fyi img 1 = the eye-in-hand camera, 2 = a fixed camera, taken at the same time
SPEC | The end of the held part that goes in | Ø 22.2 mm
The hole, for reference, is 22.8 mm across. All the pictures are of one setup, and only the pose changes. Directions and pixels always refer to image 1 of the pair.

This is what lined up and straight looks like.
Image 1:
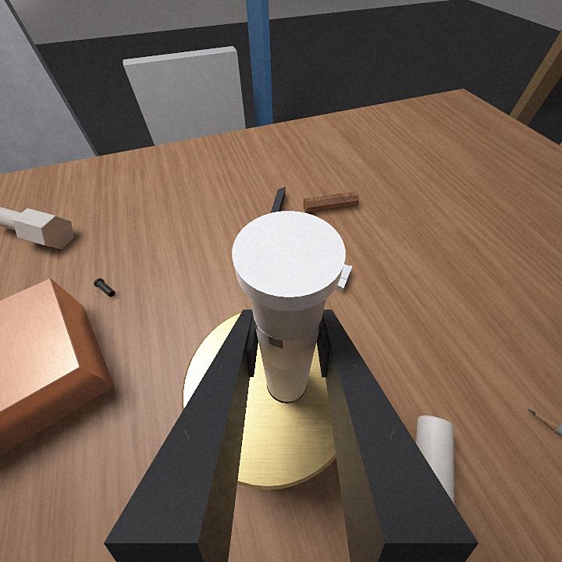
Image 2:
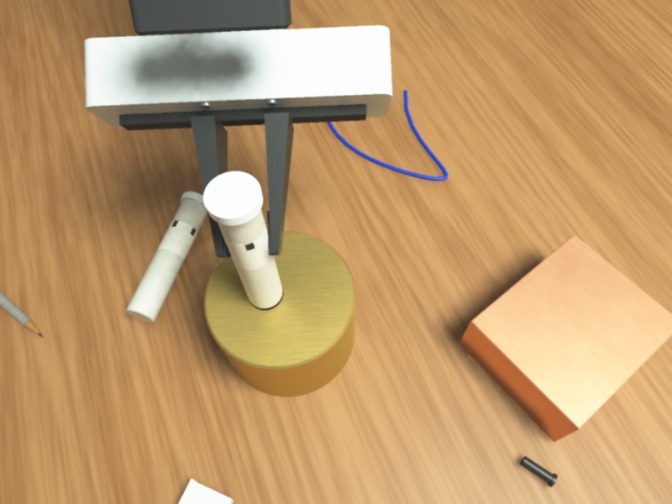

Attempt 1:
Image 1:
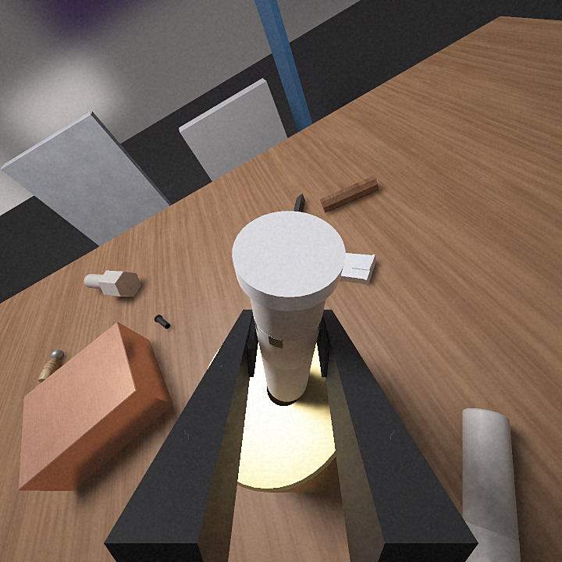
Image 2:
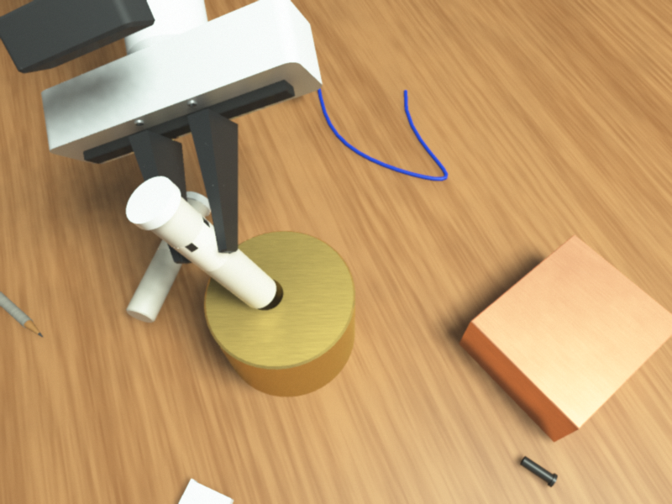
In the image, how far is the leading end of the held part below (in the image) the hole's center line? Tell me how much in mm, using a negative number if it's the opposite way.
-0.8
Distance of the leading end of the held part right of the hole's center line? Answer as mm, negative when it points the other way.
+2.4

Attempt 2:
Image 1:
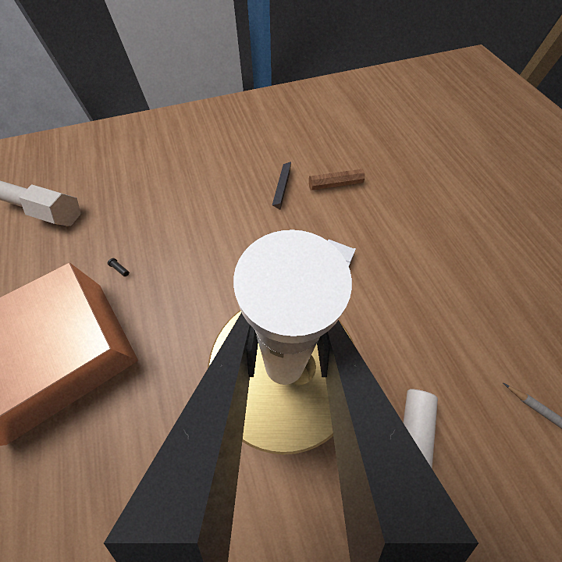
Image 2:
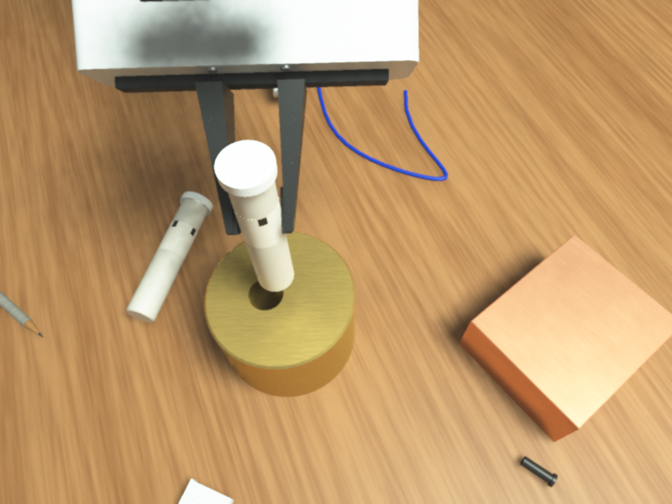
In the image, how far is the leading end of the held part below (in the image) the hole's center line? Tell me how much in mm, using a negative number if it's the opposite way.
+2.4
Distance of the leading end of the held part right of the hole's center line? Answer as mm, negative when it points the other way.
-9.1
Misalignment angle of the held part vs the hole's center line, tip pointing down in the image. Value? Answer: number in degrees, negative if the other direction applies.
0

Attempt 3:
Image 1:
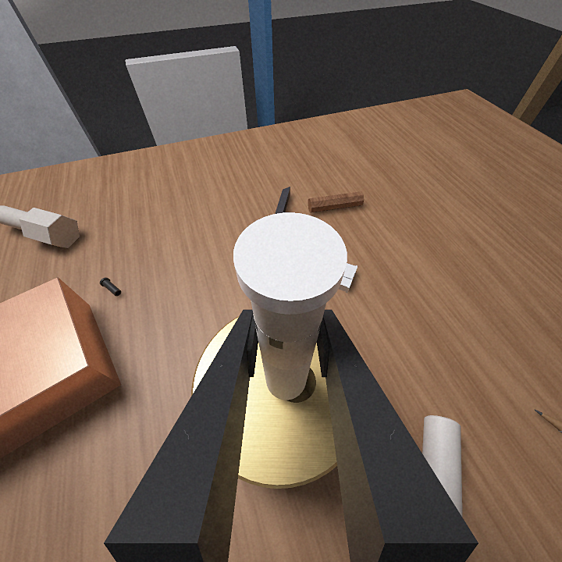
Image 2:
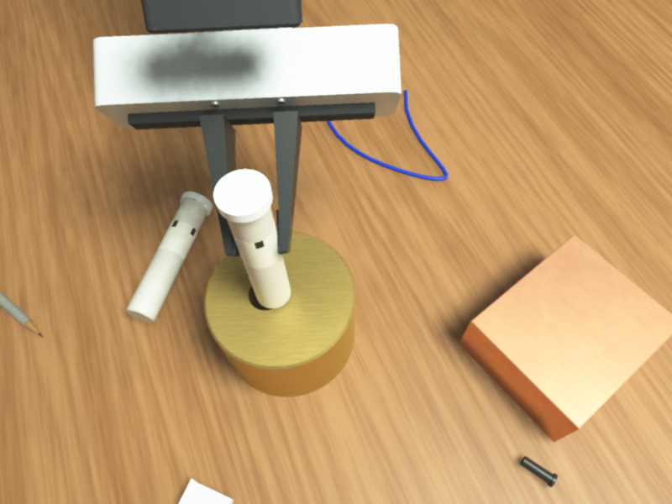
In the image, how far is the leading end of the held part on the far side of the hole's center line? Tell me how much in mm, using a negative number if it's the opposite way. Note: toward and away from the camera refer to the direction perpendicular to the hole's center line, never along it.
+0.1
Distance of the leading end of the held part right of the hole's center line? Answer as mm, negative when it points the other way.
-5.4
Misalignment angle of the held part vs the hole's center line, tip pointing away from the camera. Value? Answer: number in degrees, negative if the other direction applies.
+1

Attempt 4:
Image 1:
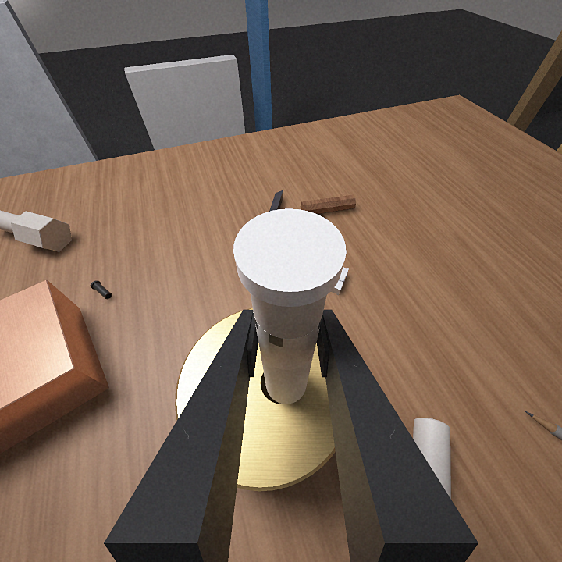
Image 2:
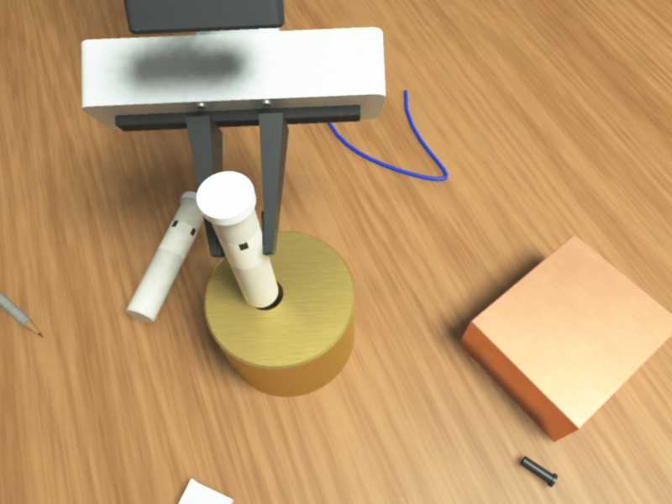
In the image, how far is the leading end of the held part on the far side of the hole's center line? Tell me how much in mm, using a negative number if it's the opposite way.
-0.9
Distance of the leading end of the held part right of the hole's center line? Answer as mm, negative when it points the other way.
+2.8
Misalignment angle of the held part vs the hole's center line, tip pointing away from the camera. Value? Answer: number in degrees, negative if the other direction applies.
0
